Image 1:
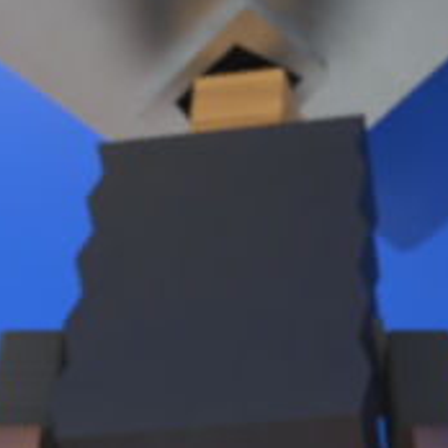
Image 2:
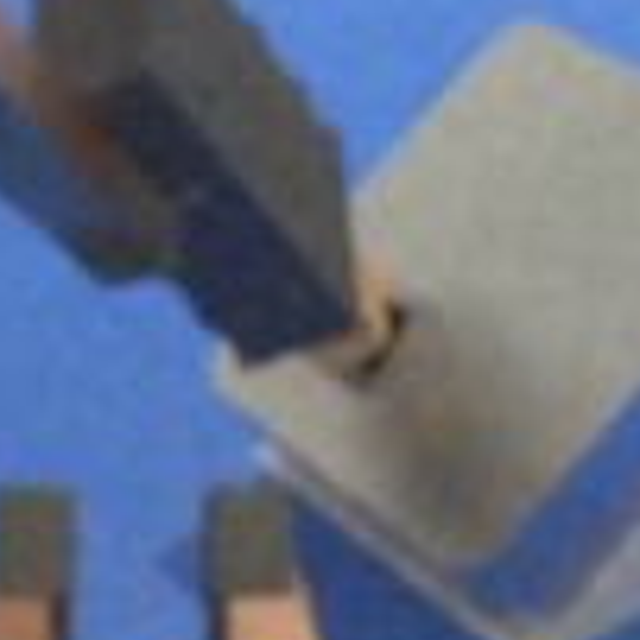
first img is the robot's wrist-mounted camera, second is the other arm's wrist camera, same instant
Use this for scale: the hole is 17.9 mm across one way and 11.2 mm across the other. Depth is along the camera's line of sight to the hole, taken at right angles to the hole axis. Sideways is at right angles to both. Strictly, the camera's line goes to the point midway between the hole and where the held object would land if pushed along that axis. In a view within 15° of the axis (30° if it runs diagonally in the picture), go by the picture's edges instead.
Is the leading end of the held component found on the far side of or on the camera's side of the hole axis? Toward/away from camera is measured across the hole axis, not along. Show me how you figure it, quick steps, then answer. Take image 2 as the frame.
Image 2: tip at [353, 323], hole at [358, 322]
Image 1: tip at [245, 102], hole at [233, 96]
Let g be the gap along the axis, d the offset away from image 2's camera, and s the offset to the right in image 2
s ≈ -0.6 mm
In image 2 it looks 0.3 mm out along the axis: 0.64 g + 0.77 d = 0.3
In image 1 it looks 1.7 mm across the axis (right is positive): -0.84 d - 0.55 s = 1.7
Solving: g = 2.4 mm, d = -1.6 mm
=> Camera's side

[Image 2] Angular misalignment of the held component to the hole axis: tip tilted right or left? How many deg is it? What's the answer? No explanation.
Right, 1°

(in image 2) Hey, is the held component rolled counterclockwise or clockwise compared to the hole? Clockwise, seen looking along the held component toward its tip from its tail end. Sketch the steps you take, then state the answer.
Across its tip, its midline runs from [323, 334] to [384, 312]
Matched to the hole, that would run from [331, 348] to [375, 298]
So it's rolled about 39° clockwise
=> Clockwise

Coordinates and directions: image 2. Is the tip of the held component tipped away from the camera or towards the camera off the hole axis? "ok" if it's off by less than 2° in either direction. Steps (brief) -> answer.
Tip at [353, 323]
50 mm back along its center line: [175, 106]
If it were straight, that would be at [191, 116]
The difference has a component of 18.7 px away from the camera
At about 5.45 px/mm, that's 18.7 / 5.45 = 3.4 mm
Its tail end leans asin(3.4 / 50) = 4° that way, so its tip points towards the camera
=> Towards
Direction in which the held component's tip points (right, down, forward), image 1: [0.05, -0.70, 0.71]
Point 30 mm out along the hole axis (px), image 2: [268, 207]
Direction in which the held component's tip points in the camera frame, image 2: [0.52, 0.45, 0.73]
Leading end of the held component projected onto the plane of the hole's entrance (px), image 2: [360, 331]
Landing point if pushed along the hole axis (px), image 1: [244, 93]
